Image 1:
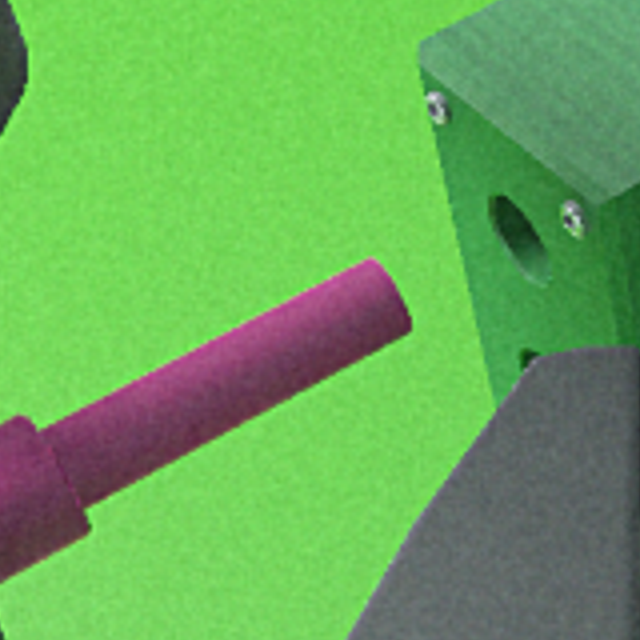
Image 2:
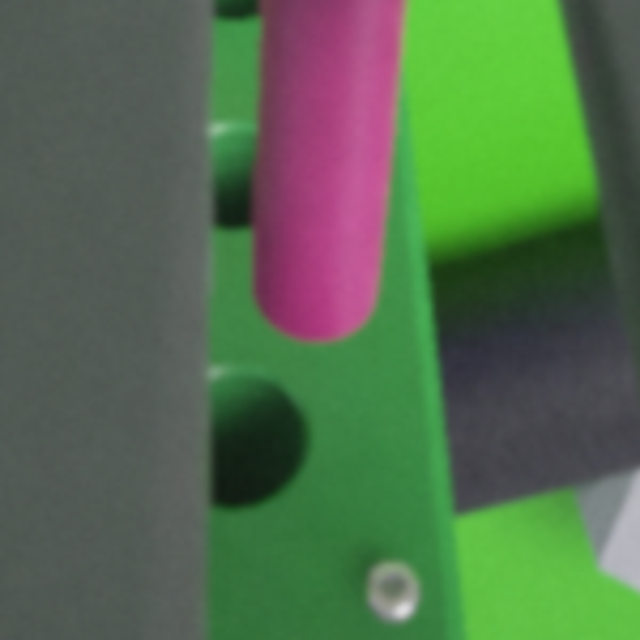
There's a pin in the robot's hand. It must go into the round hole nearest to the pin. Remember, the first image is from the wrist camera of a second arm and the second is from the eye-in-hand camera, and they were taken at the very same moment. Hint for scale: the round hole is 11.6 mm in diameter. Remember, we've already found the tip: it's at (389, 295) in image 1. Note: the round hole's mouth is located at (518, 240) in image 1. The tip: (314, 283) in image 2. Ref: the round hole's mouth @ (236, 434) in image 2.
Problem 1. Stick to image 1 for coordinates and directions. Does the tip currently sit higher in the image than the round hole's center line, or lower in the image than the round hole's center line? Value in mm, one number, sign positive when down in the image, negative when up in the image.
-2.0
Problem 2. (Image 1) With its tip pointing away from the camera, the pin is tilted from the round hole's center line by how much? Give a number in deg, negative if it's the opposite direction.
-2
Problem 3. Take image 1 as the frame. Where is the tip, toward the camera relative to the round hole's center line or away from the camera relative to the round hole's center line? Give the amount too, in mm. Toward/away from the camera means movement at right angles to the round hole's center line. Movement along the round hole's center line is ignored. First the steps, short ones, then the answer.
Image 1: tip at (389, 295), round hole at (518, 240)
Image 2: tip at (314, 283), round hole at (236, 434)
Let g be the gap along the axis, d the offset away from image 1's camera, and s the offset downward in image 1
s ≈ -2.0 mm
In image 1 it looks 16.3 mm out along the axis: 0.94 g + 0.35 d = 16.3
In image 2 it looks 7.0 mm across the axis (right is positive): 0.75 d - 0.66 s = 7.0
Solving: g = 14.5 mm, d = 7.6 mm
=> away, 7.6 mm
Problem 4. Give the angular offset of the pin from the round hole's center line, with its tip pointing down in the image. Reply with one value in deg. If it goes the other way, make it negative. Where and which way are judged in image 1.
+2
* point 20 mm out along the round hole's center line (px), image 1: (374, 324)
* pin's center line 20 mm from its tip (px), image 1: (237, 376)
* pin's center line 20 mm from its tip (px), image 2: (325, 118)
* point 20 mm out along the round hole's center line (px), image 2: (226, 290)
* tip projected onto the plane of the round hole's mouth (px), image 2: (315, 385)
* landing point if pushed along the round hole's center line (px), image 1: (491, 237)
